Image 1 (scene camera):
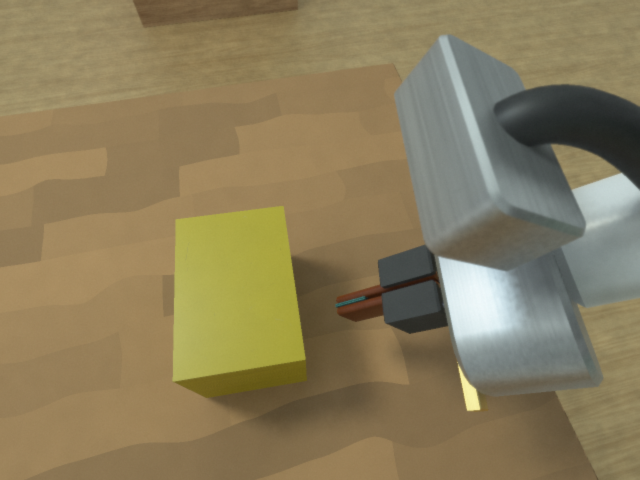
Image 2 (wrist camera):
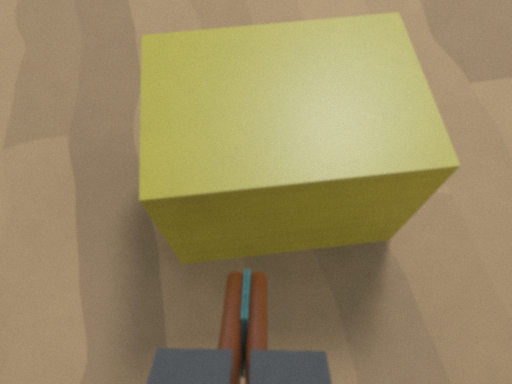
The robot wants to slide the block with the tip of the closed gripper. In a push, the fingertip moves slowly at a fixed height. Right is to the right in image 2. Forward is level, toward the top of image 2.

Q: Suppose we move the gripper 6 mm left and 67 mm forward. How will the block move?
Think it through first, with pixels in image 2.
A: The push goes from (247, 296) to (232, 104).
In image 2, it goes mostly up.
The center of mass is at (280, 149). Projected to the push's height, it's at (283, 124).
The push's line passes left of the center of mass.
Pushing up, left of the center of mass, turns it clockwise.
Answer: It slides, and turns clockwise by about 40° (seen from above).

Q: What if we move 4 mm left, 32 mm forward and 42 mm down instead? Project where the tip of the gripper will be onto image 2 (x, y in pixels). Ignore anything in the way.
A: (241, 236)
